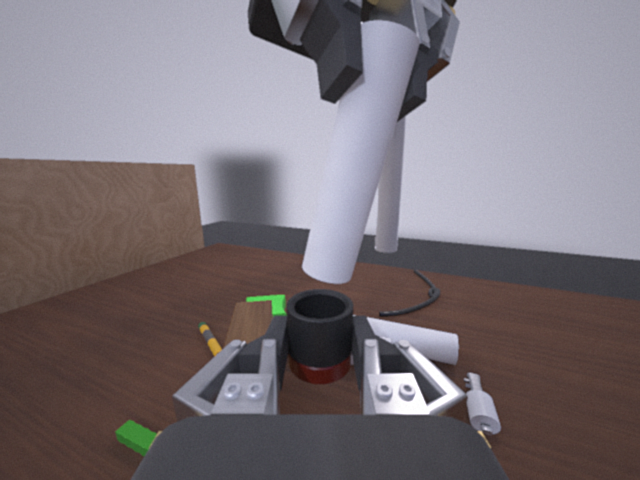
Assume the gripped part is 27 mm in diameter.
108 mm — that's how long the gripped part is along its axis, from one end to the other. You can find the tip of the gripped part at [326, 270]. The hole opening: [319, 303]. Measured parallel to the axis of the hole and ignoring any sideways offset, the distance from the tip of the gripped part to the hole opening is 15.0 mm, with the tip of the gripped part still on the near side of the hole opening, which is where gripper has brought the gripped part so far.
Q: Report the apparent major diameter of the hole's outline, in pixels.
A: 52 px
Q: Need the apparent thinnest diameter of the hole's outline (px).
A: 25 px
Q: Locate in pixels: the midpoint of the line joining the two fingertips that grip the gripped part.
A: [373, 99]
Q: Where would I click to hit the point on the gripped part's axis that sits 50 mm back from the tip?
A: [350, 178]
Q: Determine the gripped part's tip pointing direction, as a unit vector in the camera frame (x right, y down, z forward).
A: [-0.22, 0.93, 0.30]
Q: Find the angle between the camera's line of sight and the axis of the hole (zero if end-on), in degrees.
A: 62°
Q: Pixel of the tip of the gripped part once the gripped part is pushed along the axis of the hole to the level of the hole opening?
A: [326, 296]
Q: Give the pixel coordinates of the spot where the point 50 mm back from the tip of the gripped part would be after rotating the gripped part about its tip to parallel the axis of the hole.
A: [327, 175]
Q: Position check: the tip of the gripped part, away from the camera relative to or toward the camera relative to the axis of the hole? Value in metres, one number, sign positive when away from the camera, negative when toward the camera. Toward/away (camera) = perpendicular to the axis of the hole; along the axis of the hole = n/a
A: 0.008
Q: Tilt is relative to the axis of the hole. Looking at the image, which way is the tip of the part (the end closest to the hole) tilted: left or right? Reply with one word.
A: left
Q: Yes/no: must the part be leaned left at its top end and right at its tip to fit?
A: yes
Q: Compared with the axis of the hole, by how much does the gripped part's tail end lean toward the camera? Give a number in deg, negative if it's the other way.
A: 3
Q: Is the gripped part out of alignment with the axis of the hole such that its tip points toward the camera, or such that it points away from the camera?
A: Away
